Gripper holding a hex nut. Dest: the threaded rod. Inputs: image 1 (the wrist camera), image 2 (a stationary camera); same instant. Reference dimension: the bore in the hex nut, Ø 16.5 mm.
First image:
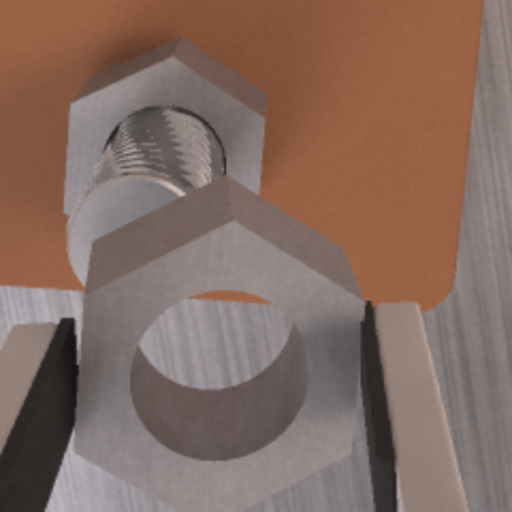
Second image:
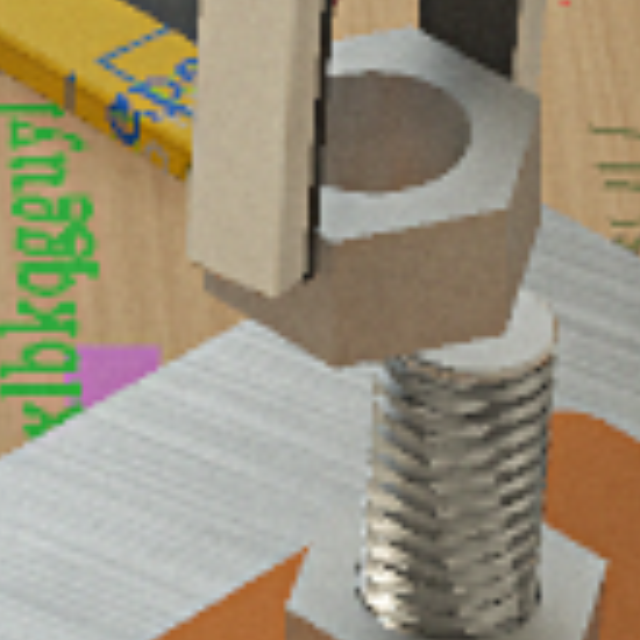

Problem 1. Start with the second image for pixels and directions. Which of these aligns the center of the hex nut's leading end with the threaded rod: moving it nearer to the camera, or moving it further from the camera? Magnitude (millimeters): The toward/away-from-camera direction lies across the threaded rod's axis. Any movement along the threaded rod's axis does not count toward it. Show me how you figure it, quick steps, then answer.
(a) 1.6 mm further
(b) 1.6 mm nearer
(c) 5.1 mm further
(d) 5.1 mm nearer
The second image: leading end at (373, 260), threaded rod at (469, 320)
The first image: leading end at (214, 313), threaded rod at (136, 244)
Let g be the gap along the axis, d the offset away from the second image's camera, and s the offset to the right in the second image
s ≈ -8.5 mm
In the second image it looks 4.3 mm out along the axis: 0.82 g + 0.57 d + 0.01 s = 4.3
In the first image it looks 9.9 mm across the axis (right is positive): -0.59 d - 0.81 s = 9.9
Solving: g = 8.9 mm, d = -5.1 mm
Answer: c

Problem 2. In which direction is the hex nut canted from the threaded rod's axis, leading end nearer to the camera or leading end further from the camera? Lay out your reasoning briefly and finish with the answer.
If it were straight, the hex nut would be seen about 56° from end-on
It's seen about 51° from end-on
Its rear end leans 56 - 51 = 5° nearer to the camera, so its leading end points further from the camera
Answer: Further

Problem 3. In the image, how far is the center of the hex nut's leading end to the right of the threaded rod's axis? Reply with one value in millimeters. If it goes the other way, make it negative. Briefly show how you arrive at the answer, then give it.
Leading end at (373, 260), threaded rod at (469, 320)
Gap along the axis ≈ 8.8 mm
Pushed straight on, it lands at (367, 346)
Its miss has a component of 99.9 px to the left
Scale that way ≈ 11.76 px/mm
Offset = 99.9 / 11.76 = 8.5 mm
Answer: -8.5

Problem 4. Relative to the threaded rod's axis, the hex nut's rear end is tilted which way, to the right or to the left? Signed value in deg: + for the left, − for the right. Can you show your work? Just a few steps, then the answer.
Leading end at (373, 260)
10 mm back along its center line: (373, 165)
If it were straight, that would be at (380, 159)
The difference has a component of 7.0 px to the left
At about 12.01 px/mm, that's 7.0 / 12.01 = 0.6 mm
Its rear end leans asin(0.6 / 10) = 3° that way, so its leading end points to the right
Answer: +3
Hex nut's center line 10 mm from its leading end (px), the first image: (219, 358)
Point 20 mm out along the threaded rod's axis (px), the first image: (108, 324)
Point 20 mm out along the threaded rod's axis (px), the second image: (485, 122)
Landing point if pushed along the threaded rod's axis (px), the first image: (219, 278)

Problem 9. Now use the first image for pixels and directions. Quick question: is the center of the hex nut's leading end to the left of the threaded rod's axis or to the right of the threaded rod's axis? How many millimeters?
Right, 9.8 mm

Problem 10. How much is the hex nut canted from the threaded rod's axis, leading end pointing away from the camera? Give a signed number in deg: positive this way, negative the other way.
+2

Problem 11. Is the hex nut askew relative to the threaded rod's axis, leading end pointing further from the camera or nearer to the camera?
Further
